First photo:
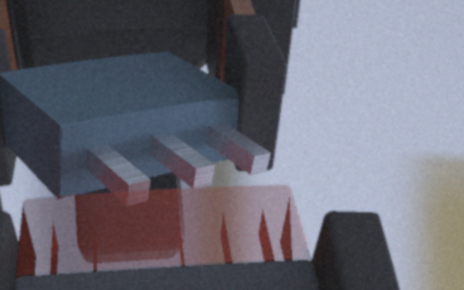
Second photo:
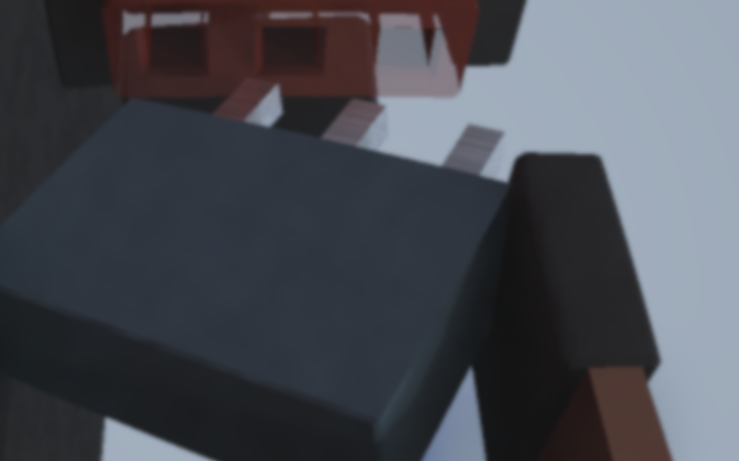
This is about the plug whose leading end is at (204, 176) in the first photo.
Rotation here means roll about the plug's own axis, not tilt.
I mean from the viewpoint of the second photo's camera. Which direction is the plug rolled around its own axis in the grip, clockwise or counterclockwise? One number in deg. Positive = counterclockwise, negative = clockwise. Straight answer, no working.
+9
